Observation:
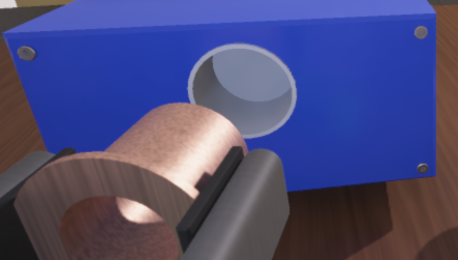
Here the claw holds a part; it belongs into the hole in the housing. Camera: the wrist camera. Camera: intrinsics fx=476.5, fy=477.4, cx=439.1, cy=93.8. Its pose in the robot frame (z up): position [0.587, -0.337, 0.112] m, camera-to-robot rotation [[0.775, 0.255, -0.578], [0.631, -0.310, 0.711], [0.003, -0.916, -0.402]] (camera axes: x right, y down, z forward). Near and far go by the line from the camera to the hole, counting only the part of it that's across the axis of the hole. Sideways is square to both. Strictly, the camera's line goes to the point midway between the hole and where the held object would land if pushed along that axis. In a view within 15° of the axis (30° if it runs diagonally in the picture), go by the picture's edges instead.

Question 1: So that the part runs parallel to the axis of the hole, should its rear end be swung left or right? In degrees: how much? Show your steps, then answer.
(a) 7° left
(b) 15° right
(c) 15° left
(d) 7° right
Leading end at (192, 152)
30 mm back along its center line: (123, 237)
If it were straight, that would be at (149, 231)
The difference has a component of 21.7 px left
At about 5.77 px/mm, that's 21.7 / 5.77 = 3.8 mm
Its rear end leans asin(3.8 / 30) = 7° that way, so its leading end points right
Final answer: d
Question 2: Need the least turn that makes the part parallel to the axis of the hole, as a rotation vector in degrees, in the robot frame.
[-1, -1, 10]
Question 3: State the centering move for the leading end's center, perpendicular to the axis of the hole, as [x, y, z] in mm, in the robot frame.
[4.4, 5.3, 1.6]
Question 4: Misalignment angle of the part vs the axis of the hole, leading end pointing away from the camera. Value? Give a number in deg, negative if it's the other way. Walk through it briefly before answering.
If it were straight, the part would be seen about 33° from end-on
It's seen about 40° from end-on
Its rear end leans 40 - 33 = 7° farther from the camera, so its leading end points closer to the camera
Final answer: -7
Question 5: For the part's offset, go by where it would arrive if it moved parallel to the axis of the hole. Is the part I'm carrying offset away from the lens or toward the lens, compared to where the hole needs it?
It's offset away from the lens.
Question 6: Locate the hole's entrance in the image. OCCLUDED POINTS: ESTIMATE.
(243, 93)
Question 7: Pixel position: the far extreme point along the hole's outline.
(224, 130)
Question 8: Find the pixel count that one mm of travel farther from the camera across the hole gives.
3.0
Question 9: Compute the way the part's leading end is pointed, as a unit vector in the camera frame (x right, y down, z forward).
[-0.03, -0.43, 0.90]
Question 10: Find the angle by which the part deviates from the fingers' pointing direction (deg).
0°
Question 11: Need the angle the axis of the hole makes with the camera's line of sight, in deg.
25°
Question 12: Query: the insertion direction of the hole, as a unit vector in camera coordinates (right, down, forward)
[-0.19, -0.39, 0.90]
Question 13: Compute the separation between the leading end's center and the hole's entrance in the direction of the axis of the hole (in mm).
32.5 mm
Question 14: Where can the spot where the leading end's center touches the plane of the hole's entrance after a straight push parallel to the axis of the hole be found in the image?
(220, 99)
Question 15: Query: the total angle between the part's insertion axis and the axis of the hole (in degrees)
10°
